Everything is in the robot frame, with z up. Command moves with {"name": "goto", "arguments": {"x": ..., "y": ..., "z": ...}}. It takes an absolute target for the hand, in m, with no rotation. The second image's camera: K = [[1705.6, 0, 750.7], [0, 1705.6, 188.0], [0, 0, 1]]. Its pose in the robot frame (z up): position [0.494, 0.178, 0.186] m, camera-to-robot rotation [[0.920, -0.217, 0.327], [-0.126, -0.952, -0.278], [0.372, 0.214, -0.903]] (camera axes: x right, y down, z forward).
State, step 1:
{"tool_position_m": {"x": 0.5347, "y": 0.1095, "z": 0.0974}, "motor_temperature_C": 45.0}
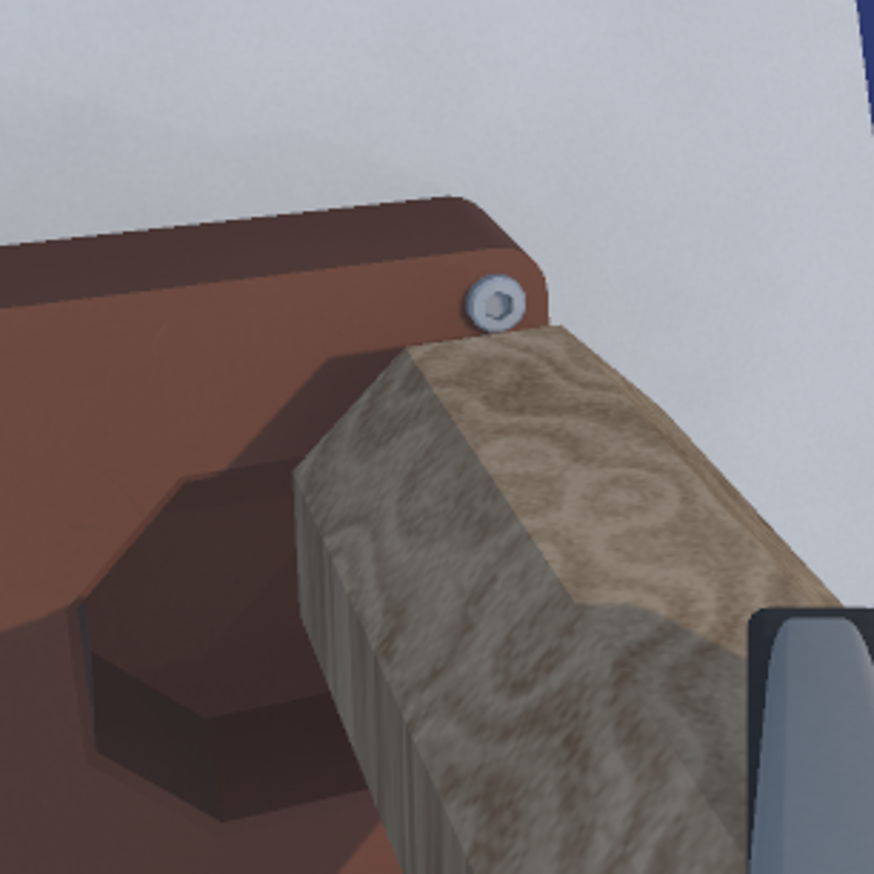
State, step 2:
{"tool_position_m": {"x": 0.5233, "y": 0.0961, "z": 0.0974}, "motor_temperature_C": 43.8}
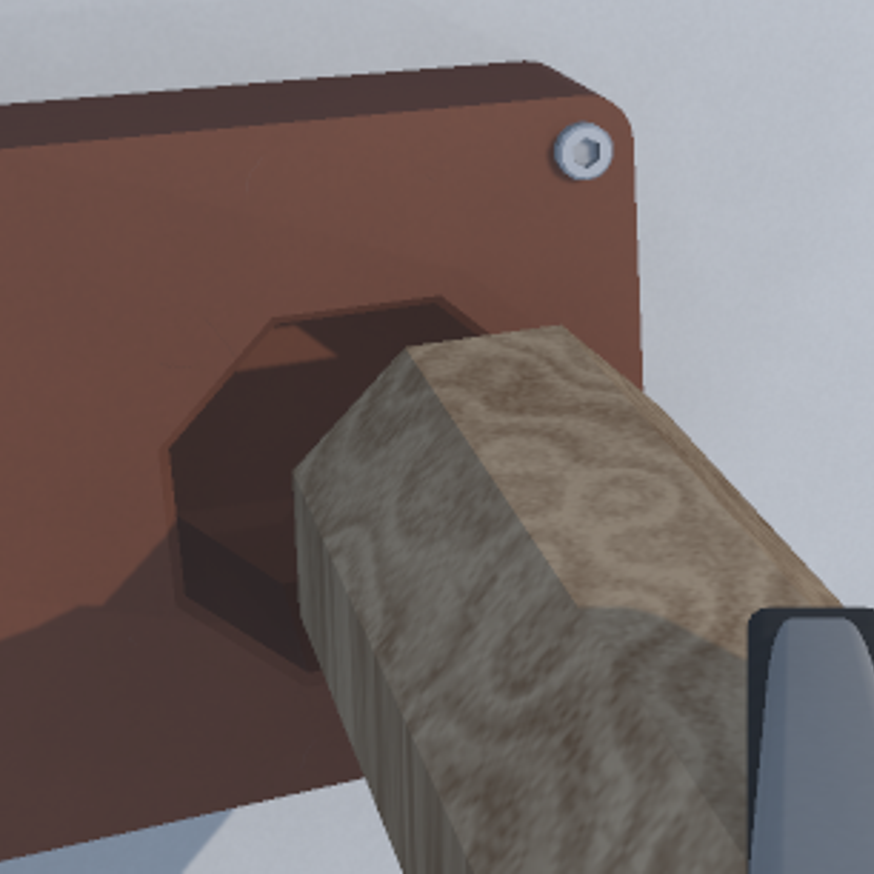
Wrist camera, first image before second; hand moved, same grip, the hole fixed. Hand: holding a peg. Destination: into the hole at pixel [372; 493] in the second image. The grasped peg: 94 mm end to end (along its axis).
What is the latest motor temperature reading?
43.8 C

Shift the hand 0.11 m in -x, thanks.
{"name": "goto", "arguments": {"x": 0.4133, "y": 0.0961, "z": 0.0974}}

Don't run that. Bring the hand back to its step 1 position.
{"name": "goto", "arguments": {"x": 0.5347, "y": 0.1095, "z": 0.0974}}
